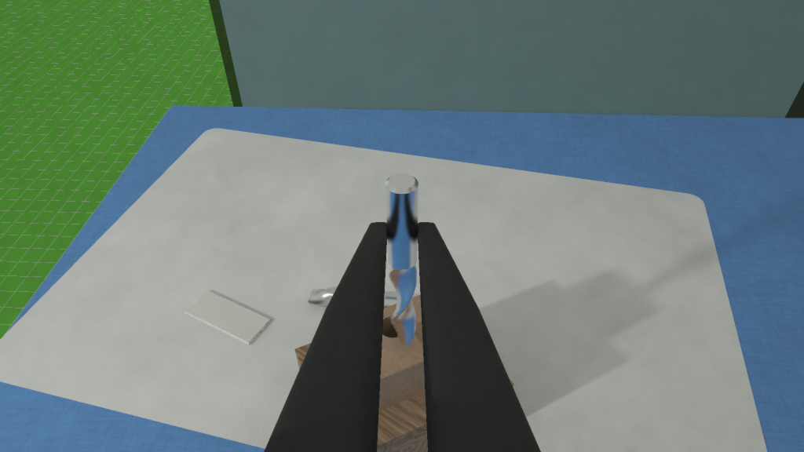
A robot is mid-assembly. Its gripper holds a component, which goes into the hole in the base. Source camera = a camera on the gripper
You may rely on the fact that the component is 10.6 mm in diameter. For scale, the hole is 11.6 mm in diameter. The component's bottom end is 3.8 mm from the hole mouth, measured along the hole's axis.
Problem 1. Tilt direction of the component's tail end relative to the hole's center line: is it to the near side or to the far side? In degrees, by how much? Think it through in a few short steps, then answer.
If it were straight, the component would be seen about 37° from end-on
It's seen about 37° from end-on
Its tail end leans 37 - 37 = 0°
So: 0 degrees
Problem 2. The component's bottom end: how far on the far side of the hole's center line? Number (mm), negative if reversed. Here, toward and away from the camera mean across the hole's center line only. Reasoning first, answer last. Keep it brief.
Lower end at (403, 336), hole at (392, 326)
Gap along the axis ≈ 3.8 mm
Pushed straight in, it lands at (403, 341)
Its miss has a component of 14.9 px to the near side
Scale that way ≈ 1.89 px/mm
Offset = 14.9 / 1.89 = 7.9 mm
So: -7.9
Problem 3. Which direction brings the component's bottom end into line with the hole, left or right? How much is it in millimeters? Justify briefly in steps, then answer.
Lower end at (403, 336), hole at (392, 326)
Gap along the axis ≈ 3.8 mm
Pushed straight in, it lands at (403, 341)
Its miss has a component of 10.8 px right
Scale that way ≈ 2.35 px/mm
Offset = 10.8 / 2.35 = 4.6 mm
So: Left, 4.6 mm
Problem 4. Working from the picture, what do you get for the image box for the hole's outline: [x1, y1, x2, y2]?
[379, 316, 405, 337]
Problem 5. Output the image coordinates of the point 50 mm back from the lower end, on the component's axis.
(402, 249)
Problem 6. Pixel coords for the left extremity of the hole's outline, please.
(379, 327)
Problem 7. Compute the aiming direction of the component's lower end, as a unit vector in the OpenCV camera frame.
[0.01, 0.74, 0.67]
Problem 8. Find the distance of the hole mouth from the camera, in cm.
23.9 cm
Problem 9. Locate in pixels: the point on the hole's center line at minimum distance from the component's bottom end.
(392, 321)
